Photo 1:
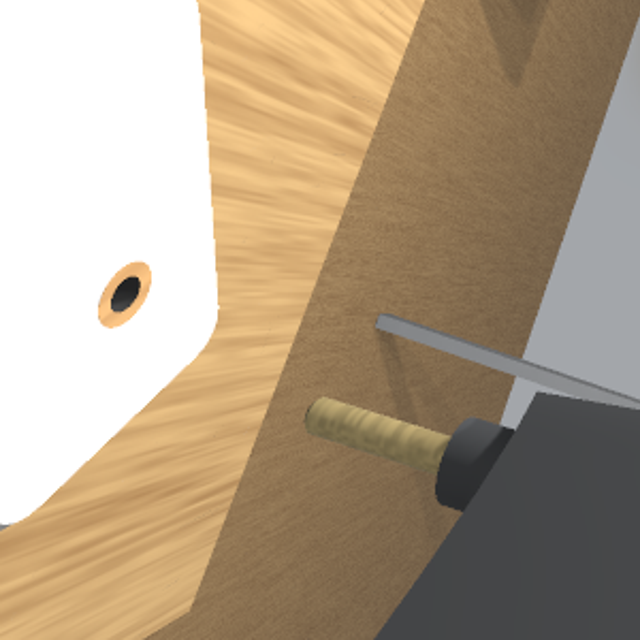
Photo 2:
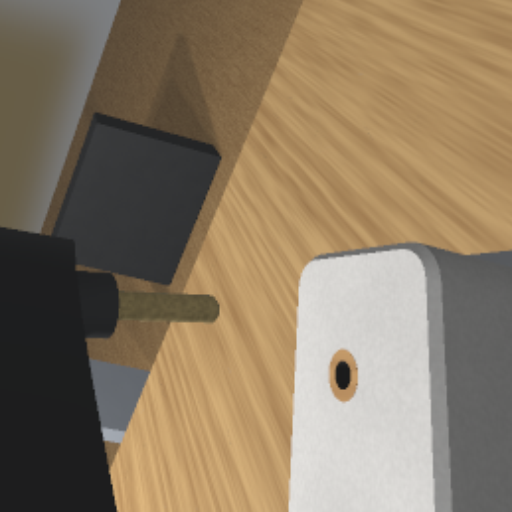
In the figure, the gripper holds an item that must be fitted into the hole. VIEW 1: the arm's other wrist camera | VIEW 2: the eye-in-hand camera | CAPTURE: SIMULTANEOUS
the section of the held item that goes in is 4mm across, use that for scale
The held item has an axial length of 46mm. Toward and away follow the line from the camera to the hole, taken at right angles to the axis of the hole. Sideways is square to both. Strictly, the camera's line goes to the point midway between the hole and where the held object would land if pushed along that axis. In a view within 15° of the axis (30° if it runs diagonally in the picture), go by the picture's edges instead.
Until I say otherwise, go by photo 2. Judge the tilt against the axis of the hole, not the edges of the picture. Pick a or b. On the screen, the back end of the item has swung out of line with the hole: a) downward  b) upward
a

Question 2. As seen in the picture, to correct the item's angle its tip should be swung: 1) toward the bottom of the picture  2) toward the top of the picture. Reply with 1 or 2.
1

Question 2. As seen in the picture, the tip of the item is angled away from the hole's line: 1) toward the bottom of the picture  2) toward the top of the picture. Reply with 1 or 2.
2

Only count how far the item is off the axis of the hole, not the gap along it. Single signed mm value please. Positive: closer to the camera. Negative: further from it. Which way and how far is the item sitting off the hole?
2.0

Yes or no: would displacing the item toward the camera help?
No

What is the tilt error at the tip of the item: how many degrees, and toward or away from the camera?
5° away from the camera

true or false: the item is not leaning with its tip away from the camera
false

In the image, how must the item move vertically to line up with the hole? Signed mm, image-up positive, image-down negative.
-5.4 mm

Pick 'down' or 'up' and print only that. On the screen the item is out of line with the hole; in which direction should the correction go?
down
